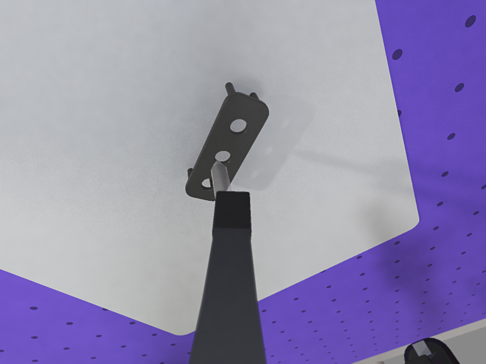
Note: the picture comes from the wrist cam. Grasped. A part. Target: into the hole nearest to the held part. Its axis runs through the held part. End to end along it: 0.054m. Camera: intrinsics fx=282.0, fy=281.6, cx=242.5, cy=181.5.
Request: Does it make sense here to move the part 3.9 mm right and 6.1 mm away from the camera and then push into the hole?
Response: Yes. It's already straight, so go ahead.
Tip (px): [217, 161]
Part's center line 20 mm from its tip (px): [221, 183]
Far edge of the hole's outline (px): [224, 164]
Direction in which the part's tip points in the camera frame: [-0.18, -0.63, 0.75]
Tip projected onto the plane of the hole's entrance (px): [215, 151]
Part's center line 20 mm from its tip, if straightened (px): [221, 183]
